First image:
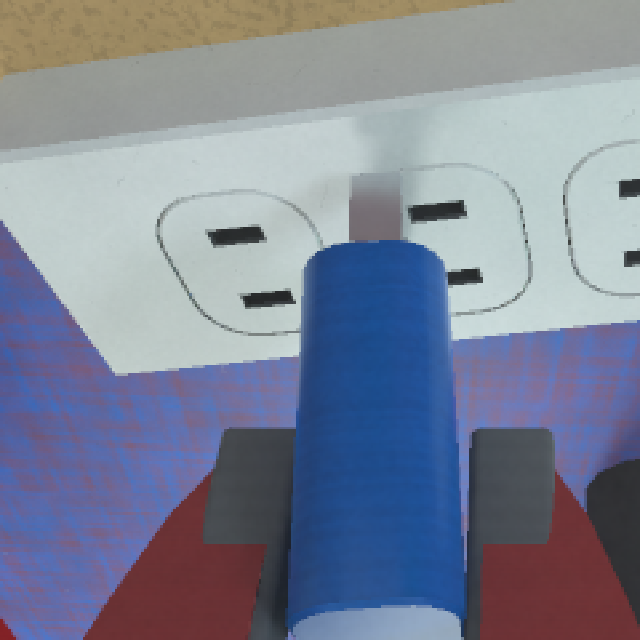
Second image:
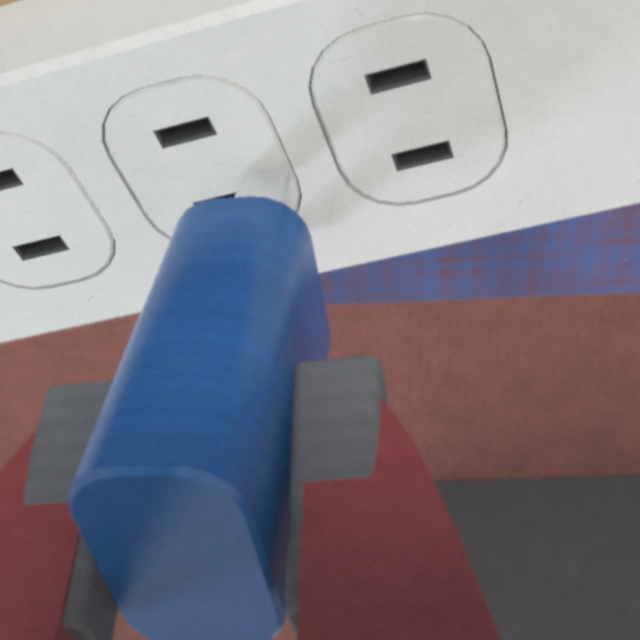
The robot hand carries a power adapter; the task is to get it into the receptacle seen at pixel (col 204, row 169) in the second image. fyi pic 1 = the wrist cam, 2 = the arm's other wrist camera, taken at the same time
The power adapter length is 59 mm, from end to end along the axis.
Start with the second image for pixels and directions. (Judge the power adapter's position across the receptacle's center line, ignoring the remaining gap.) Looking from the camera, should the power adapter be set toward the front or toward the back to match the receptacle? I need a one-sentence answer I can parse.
It should be set toward the front.
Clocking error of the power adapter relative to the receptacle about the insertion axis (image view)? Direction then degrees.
CW 9 deg
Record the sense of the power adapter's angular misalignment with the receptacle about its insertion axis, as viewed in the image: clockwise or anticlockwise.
clockwise
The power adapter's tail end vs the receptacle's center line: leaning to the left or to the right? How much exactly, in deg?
Left, 6°
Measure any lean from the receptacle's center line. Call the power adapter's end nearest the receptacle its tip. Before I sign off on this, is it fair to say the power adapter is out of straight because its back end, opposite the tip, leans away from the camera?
No
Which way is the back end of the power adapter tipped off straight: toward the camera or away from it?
The back end is tipped toward the camera.
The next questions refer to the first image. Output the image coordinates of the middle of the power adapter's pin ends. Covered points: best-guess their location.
(381, 208)
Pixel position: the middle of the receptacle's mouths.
(446, 246)
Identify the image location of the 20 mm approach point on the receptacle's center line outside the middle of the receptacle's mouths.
(440, 353)
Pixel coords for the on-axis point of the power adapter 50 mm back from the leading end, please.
(384, 566)
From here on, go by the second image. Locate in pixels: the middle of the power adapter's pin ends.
(276, 213)
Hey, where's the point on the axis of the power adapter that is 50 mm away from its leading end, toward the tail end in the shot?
(199, 495)
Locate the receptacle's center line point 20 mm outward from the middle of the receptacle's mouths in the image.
(187, 274)
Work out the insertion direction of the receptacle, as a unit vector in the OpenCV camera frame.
[0.01, -0.73, 0.68]
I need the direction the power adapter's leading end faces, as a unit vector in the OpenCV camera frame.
[0.10, -0.64, 0.76]
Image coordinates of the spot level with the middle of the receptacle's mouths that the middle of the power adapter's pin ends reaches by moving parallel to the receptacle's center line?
(276, 207)
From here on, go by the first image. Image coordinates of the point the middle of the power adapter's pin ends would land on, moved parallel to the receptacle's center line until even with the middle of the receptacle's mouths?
(382, 202)
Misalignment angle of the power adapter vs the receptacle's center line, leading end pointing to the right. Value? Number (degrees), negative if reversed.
-5
